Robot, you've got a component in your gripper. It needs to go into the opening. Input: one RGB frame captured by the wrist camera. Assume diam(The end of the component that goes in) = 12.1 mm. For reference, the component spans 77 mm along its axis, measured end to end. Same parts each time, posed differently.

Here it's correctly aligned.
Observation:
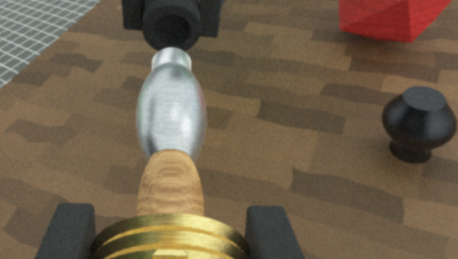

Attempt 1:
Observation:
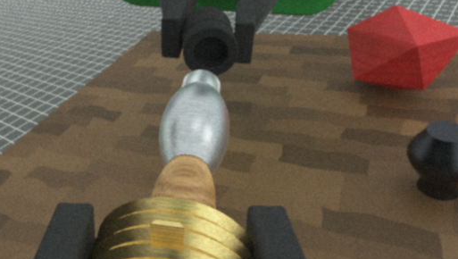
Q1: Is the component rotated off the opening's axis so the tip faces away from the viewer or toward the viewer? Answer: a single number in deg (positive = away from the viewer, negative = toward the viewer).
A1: -1
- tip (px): (201, 84)
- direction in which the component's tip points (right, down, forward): [0.16, -0.52, 0.84]

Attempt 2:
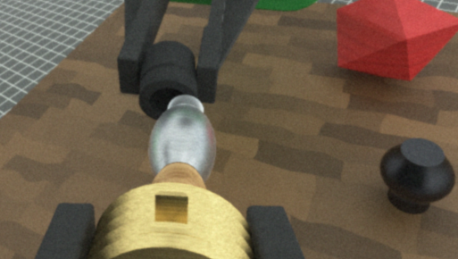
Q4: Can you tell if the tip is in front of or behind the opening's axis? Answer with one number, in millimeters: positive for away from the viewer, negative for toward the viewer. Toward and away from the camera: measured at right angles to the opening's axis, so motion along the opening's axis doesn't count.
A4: 0.4
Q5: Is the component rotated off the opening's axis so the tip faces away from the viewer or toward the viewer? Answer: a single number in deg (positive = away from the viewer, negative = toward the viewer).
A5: 19
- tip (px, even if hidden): (185, 110)
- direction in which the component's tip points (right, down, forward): [0.09, -0.37, 0.92]

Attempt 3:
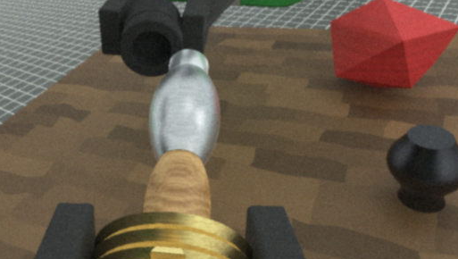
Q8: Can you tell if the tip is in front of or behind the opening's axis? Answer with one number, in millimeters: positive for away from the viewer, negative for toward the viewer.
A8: 2.6
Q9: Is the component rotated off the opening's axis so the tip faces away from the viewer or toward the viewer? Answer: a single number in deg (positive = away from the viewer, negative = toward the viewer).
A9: -9
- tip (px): (188, 64)
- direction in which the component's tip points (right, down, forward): [0.10, -0.64, 0.76]

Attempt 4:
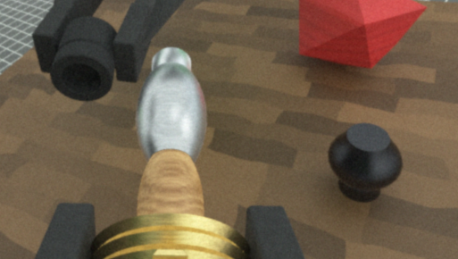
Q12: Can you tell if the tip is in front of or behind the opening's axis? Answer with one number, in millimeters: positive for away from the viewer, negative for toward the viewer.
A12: -12.4
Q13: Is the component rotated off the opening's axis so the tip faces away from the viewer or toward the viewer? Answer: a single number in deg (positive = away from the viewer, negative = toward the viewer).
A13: 0
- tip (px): (171, 62)
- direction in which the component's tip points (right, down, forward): [0.02, -0.65, 0.76]
